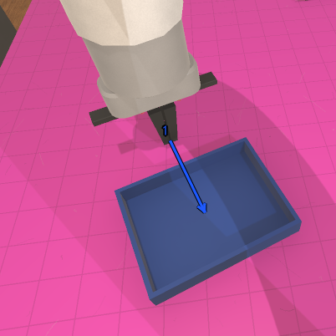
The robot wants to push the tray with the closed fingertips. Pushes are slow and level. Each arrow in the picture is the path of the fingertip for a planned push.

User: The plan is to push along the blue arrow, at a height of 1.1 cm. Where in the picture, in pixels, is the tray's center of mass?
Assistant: (207, 212)

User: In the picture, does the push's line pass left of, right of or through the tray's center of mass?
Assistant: Through it

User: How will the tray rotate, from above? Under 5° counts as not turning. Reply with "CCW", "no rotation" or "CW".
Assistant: no rotation
